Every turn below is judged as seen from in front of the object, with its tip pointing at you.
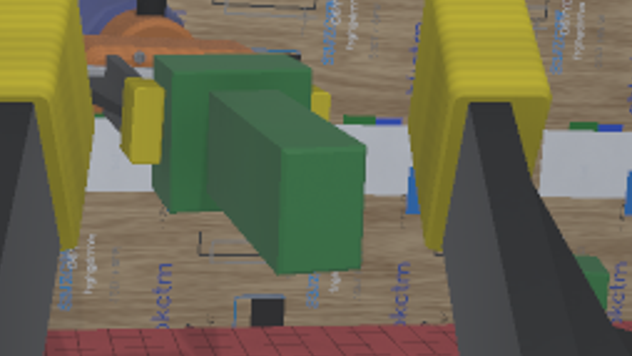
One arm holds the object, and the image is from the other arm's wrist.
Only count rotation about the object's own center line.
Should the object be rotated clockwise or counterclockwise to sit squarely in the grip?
clockwise
